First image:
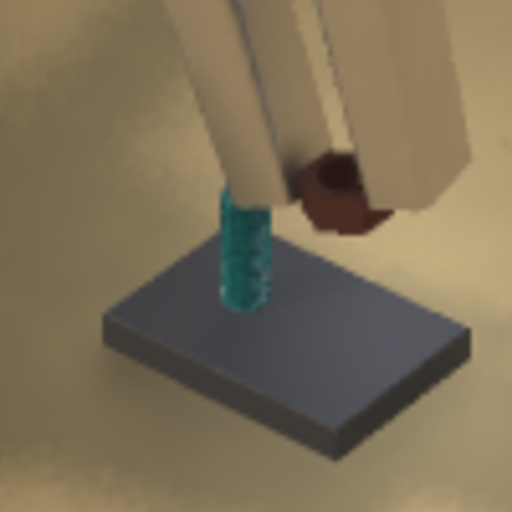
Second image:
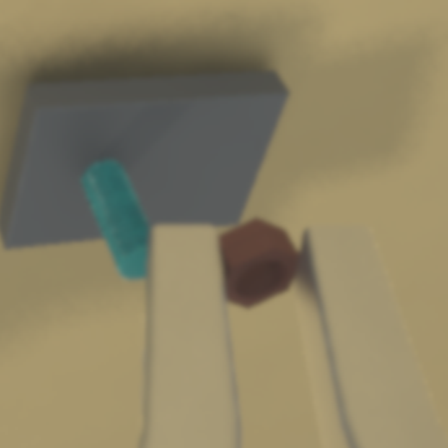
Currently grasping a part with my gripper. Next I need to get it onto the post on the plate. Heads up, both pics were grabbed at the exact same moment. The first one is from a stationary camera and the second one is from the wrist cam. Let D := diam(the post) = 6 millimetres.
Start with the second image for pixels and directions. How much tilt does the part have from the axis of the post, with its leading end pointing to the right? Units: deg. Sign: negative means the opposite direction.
0

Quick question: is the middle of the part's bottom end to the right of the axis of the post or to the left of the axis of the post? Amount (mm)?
right, 12.3 mm

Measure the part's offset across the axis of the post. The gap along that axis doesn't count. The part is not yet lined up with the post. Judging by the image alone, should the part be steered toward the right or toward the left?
Toward the left
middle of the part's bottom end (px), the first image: [346, 211]
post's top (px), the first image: [245, 192]
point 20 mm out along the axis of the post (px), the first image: [246, 47]
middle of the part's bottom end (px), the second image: [243, 246]
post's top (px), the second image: [141, 265]
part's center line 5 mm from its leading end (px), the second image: [260, 278]
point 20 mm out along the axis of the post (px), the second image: [202, 407]
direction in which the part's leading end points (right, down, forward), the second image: [-0.29, -0.60, 0.74]
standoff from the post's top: 1.3 mm
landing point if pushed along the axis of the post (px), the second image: [239, 238]
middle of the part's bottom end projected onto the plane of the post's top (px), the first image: [346, 221]
